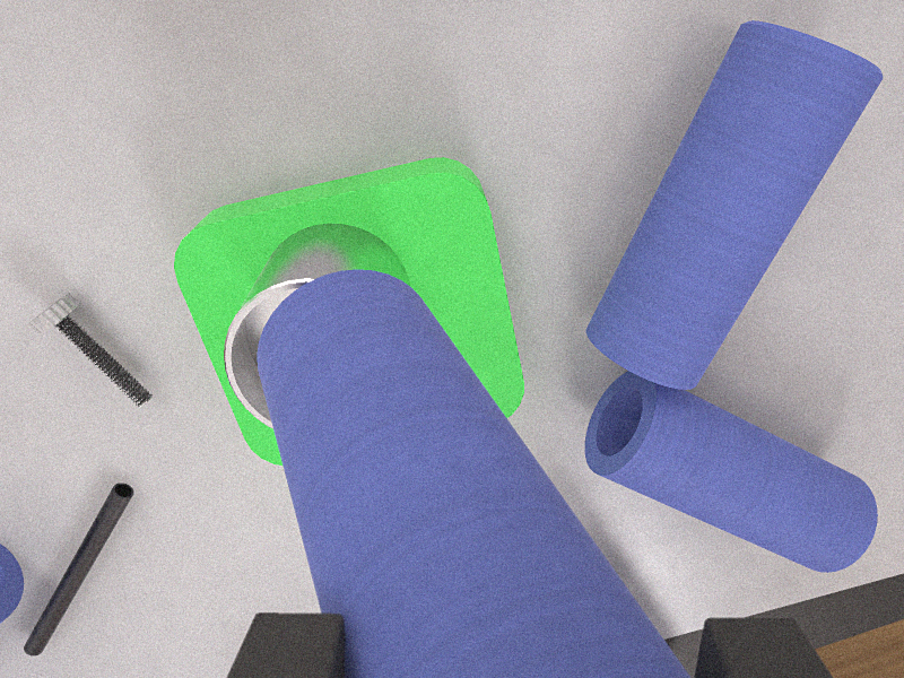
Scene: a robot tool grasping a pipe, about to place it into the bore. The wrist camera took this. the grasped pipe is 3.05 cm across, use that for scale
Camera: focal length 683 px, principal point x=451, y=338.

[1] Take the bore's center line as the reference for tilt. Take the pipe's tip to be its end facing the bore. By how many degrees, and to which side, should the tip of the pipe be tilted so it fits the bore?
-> 20.0° to the right
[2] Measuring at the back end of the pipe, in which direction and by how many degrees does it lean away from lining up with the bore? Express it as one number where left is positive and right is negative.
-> -20.0°
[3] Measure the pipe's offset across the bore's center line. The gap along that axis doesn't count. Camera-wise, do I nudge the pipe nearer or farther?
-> farther
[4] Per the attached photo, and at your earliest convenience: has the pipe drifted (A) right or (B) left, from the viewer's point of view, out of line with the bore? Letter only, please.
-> A
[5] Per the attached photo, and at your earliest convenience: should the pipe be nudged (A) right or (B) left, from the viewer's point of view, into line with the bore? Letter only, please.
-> B
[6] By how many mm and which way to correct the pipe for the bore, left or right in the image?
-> 4.9 mm left
